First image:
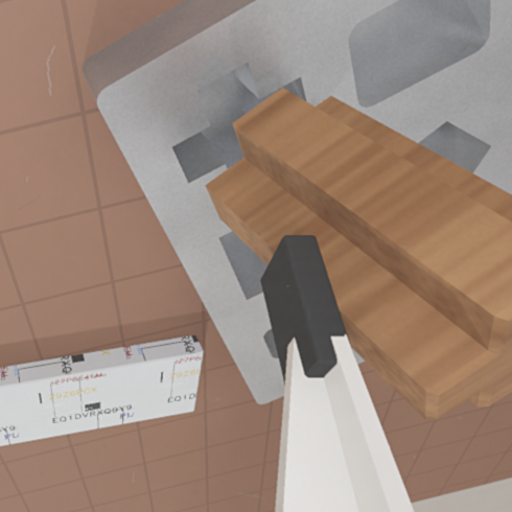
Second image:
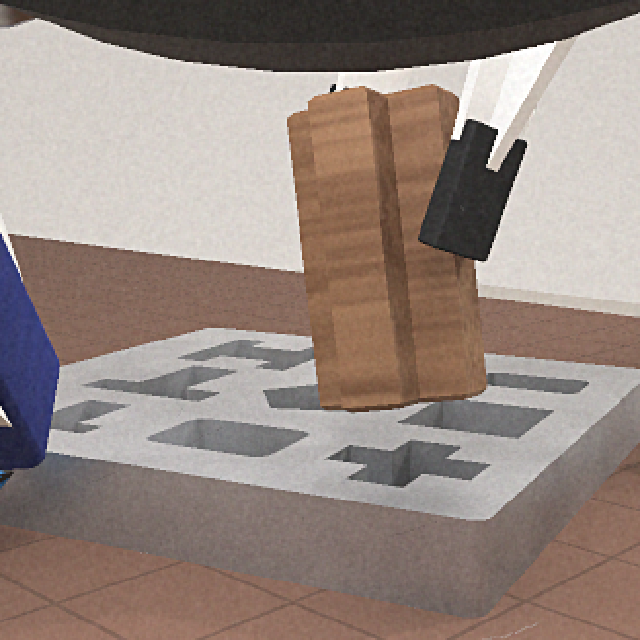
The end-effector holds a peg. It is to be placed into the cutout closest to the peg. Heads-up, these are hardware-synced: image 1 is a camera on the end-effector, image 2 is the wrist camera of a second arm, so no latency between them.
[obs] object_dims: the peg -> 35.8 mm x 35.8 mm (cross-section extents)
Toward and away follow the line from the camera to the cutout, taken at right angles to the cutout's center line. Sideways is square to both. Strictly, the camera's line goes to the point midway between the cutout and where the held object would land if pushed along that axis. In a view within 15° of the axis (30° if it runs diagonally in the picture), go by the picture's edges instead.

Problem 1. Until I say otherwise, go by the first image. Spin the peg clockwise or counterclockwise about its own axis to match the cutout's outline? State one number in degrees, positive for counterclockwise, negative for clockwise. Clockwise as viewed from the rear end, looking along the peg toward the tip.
-1
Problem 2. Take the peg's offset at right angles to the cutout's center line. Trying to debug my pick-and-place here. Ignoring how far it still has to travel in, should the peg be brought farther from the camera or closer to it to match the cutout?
Closer
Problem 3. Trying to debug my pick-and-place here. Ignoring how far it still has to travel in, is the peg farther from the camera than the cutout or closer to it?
Farther
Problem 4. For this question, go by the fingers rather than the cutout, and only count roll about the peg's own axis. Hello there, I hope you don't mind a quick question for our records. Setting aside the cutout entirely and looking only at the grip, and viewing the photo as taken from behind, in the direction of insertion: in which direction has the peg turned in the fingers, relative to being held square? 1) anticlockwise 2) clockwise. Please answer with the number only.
1
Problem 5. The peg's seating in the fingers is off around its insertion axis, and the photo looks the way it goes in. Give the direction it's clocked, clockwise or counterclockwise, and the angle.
counterclockwise, 29°
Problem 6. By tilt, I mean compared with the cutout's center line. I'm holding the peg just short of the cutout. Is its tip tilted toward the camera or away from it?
Toward the camera.
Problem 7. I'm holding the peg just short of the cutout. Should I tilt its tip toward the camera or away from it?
Away from the camera.
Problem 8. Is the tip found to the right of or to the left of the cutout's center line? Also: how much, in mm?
1.1 mm right
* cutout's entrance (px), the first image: (241, 132)
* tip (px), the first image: (269, 157)
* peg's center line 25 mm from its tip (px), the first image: (342, 211)
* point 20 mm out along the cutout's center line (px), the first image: (275, 171)
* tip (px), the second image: (403, 402)
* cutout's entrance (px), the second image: (407, 461)
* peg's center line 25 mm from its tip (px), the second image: (391, 292)
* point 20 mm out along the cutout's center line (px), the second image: (408, 376)
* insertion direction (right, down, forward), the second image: [-0.01, 0.96, 0.29]
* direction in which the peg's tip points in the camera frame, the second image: [0.11, 0.99, 0.12]
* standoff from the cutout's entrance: 13.6 mm
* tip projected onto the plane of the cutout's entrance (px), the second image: (402, 460)
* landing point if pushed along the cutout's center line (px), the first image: (247, 132)
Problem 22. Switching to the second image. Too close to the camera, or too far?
Too far.
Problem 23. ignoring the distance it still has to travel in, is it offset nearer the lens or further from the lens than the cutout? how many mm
further from the lens, 1.3 mm
